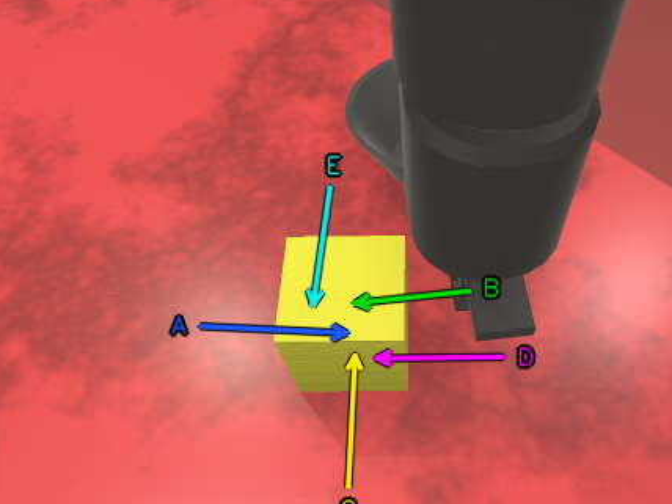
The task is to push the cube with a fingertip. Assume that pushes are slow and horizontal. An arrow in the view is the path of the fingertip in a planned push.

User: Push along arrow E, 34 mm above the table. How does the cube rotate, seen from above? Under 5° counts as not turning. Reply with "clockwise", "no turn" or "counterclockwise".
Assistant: counterclockwise
